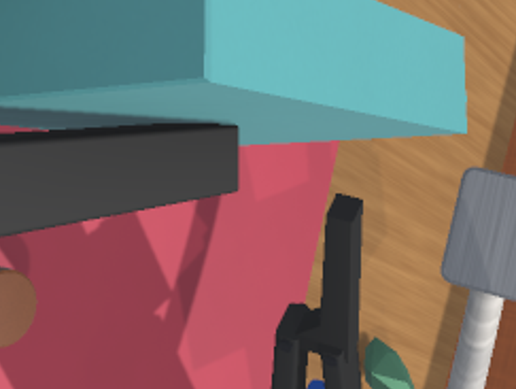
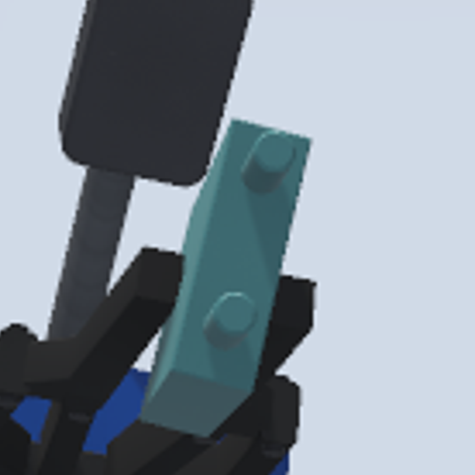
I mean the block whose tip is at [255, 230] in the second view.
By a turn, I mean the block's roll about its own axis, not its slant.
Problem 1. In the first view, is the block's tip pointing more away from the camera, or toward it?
Away
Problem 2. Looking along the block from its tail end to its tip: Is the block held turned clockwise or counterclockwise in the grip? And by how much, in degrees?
5 deg counterclockwise
